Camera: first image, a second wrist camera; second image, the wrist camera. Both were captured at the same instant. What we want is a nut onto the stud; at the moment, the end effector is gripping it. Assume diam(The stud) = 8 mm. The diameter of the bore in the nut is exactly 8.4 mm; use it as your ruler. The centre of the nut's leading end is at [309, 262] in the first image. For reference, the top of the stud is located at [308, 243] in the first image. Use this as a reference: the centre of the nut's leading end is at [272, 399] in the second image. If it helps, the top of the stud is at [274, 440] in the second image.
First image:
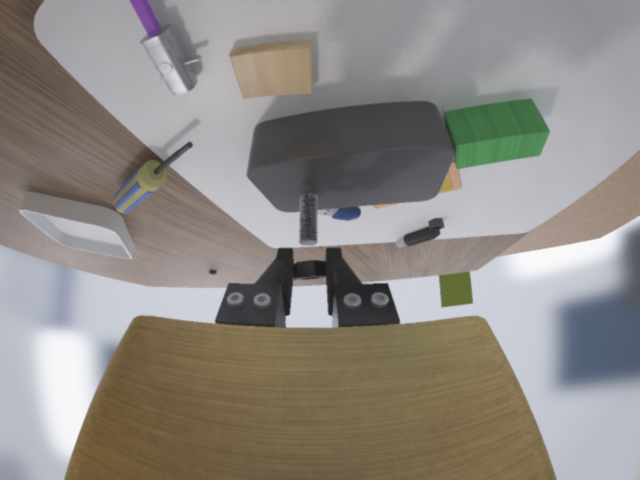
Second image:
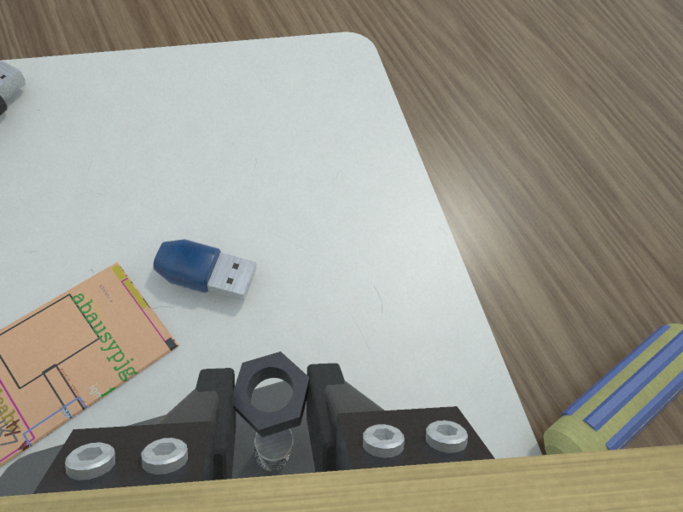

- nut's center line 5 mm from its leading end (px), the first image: [309, 274]
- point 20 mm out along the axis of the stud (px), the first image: [308, 291]
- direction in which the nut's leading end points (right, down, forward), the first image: [-0.09, -0.96, 0.25]
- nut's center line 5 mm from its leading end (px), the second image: [271, 391]
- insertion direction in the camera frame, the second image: [-0.12, 0.45, 0.89]
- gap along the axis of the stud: 0.7 cm
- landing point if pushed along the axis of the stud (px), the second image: [272, 406]
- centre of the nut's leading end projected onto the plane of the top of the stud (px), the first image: [309, 247]
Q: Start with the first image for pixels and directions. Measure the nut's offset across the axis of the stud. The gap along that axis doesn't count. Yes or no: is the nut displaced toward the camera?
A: No
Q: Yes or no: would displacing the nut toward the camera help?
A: Yes
